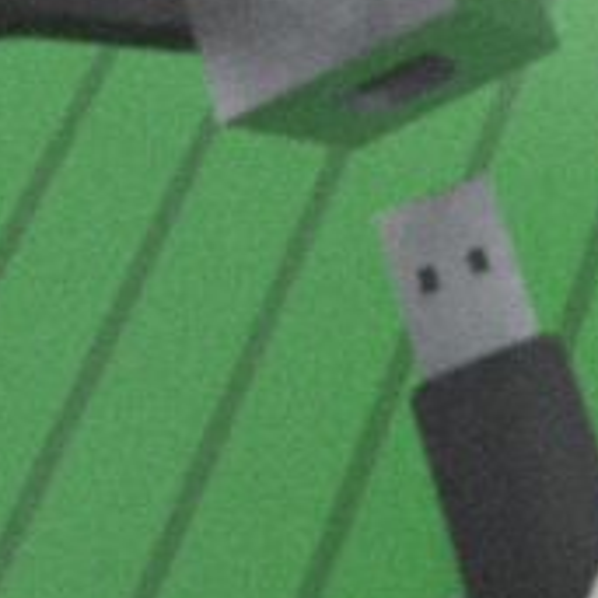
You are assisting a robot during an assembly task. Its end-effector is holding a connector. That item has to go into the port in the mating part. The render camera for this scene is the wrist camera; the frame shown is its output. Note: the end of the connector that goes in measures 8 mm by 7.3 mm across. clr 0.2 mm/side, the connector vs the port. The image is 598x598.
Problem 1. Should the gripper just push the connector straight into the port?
Not yet. Turn the connector 19 deg counterclockwise, as seen from its back end. Then slide it straight in.
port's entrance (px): (401, 83)
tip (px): (437, 202)
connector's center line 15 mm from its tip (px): (502, 409)
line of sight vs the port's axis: 72 deg
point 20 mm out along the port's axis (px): (483, 345)
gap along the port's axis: 9 mm
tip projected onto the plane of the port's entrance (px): (400, 84)
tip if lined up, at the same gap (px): (438, 202)
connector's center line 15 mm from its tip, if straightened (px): (502, 409)
